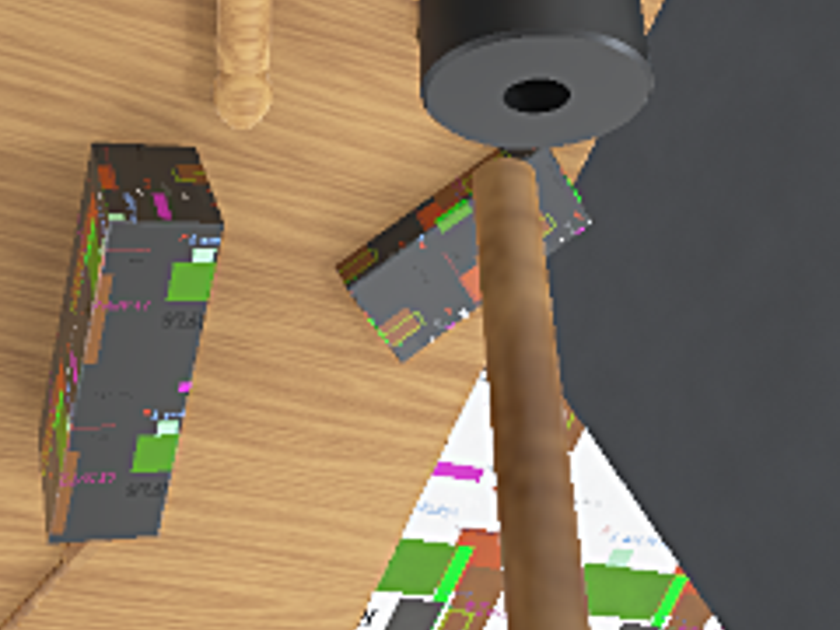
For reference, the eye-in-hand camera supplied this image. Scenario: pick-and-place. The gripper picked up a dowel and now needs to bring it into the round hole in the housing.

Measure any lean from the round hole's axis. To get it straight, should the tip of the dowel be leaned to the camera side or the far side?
Lean it 7.7° to the camera side.
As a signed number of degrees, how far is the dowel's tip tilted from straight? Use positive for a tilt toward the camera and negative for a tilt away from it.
-7.7°
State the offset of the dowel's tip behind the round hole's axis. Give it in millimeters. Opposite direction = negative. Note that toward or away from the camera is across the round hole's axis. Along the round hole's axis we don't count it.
-2
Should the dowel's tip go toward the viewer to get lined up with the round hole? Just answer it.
no
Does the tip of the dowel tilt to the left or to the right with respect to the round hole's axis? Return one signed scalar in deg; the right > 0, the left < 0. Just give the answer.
-1.5
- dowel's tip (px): (503,176)
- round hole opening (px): (536,96)
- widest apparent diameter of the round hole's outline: 68 px
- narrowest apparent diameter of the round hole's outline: 34 px
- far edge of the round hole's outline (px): (537,113)
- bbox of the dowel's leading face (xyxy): [471, 158, 535, 194]
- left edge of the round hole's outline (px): (503,98)
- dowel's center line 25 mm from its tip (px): (546,609)
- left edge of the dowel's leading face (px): (471,179)
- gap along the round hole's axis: 7 mm
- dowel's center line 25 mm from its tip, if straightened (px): (536,627)
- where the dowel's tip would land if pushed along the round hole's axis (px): (496,82)
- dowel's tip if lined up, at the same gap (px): (545,189)
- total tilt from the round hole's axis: 7.9°
